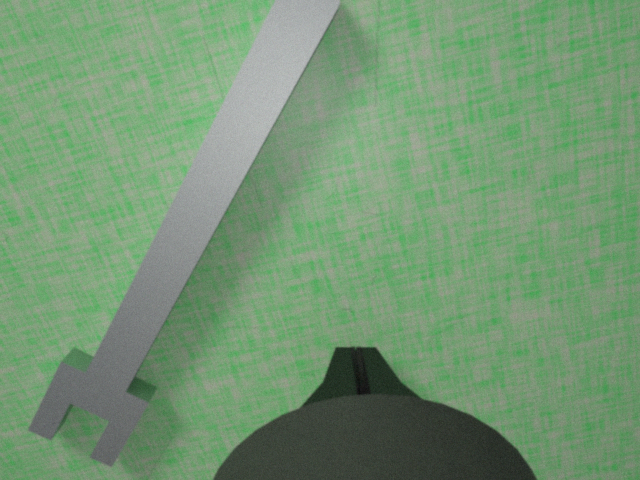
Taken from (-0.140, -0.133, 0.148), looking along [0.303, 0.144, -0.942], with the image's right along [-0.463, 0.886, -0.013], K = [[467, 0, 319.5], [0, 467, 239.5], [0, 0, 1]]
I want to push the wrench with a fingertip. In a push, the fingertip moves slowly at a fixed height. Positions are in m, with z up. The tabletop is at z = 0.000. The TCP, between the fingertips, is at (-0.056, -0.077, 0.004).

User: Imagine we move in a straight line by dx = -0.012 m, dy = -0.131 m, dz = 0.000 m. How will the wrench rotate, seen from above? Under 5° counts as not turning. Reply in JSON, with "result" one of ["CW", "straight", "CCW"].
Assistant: {"result": "CCW"}

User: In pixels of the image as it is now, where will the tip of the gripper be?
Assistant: (7, 172)

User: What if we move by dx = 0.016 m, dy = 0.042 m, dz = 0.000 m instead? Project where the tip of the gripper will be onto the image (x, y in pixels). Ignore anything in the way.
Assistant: (430, 441)

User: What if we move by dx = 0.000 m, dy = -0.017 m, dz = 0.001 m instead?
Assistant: (312, 349)

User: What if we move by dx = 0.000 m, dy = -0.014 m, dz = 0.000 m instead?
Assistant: (321, 351)
